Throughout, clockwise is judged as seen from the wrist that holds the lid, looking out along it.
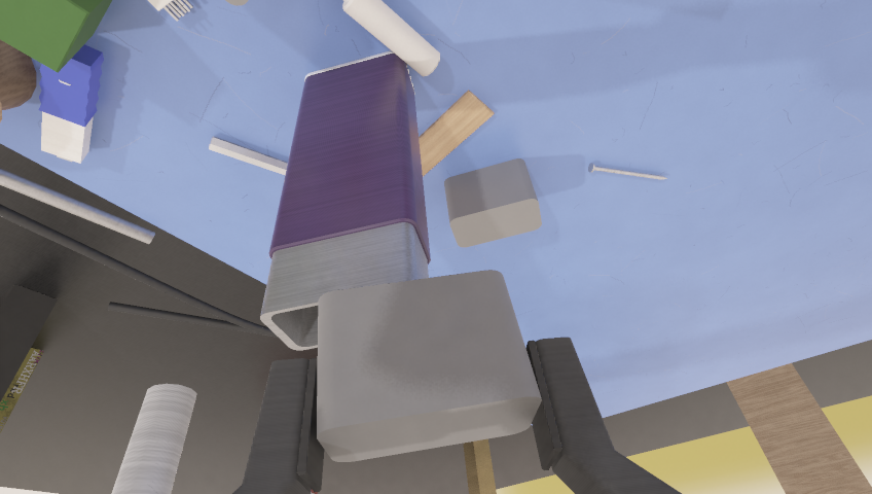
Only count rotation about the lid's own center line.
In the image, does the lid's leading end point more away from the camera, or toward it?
Away
